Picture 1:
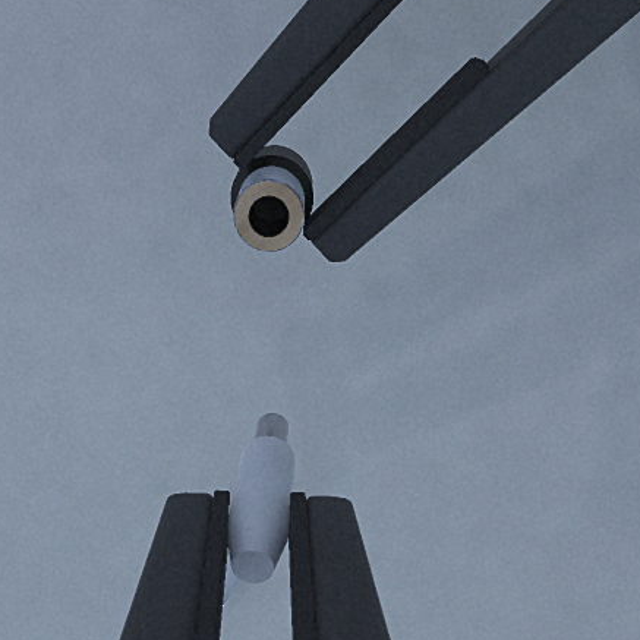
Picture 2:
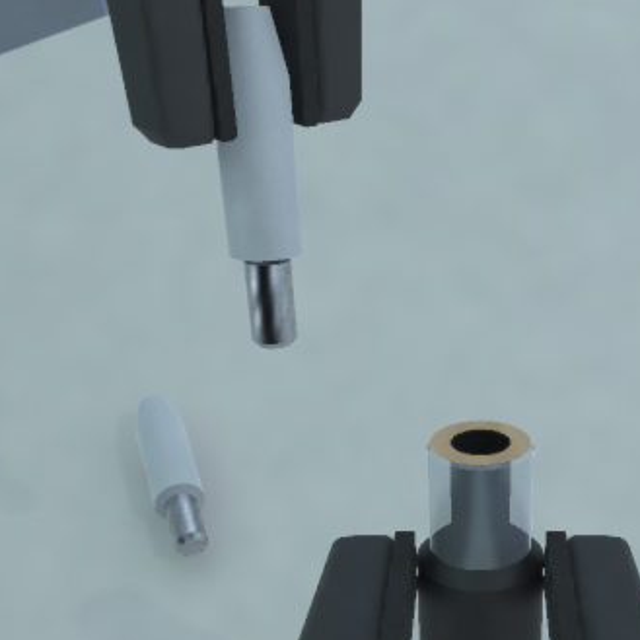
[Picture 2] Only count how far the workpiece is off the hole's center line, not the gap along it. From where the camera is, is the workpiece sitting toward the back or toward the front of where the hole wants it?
back

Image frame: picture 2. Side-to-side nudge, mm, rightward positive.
22.0 mm

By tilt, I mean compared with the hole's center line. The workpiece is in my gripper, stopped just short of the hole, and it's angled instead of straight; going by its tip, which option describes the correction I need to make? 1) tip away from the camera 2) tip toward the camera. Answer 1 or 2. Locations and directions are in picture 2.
1
